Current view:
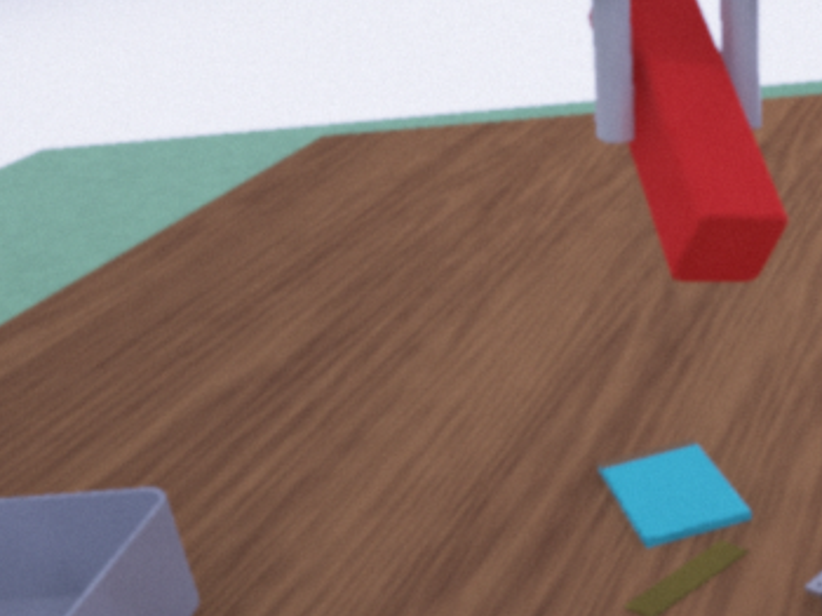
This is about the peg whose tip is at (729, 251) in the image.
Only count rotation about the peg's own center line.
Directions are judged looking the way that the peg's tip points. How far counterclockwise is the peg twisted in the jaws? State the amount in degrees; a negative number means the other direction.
+9

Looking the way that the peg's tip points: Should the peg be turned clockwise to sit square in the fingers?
Yes
